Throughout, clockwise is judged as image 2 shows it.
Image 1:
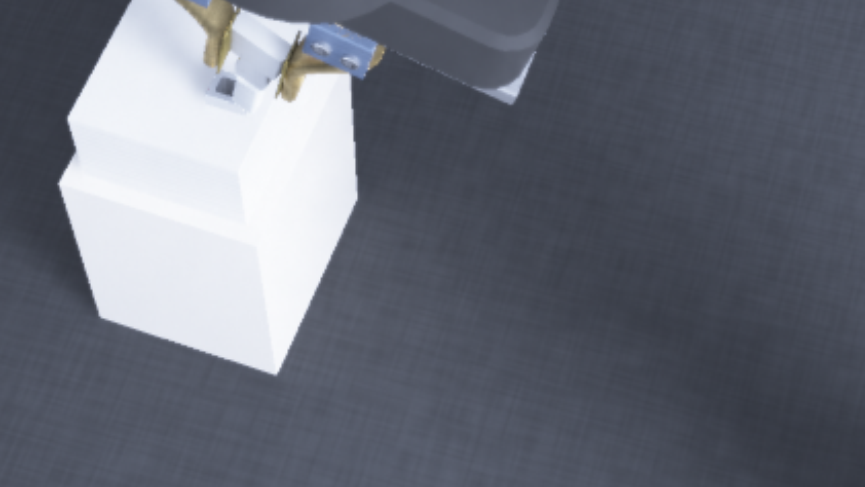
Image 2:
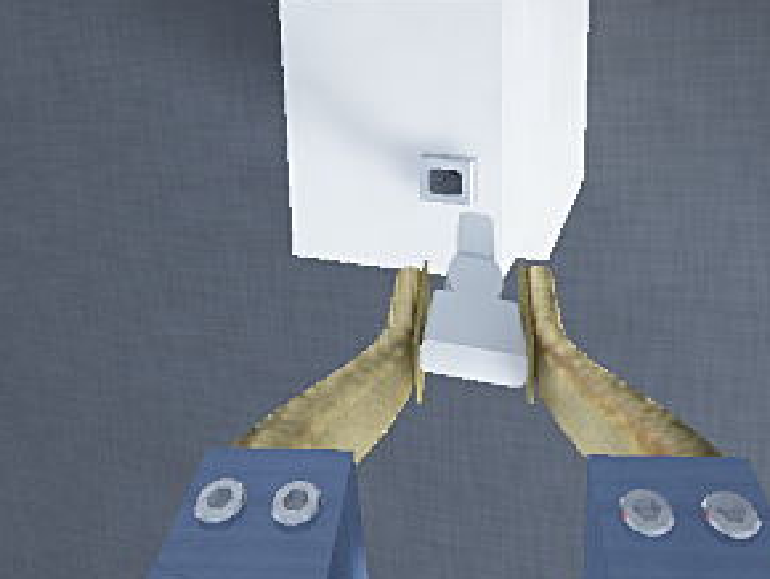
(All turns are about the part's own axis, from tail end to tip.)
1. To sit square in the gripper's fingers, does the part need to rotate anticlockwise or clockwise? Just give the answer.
Anticlockwise
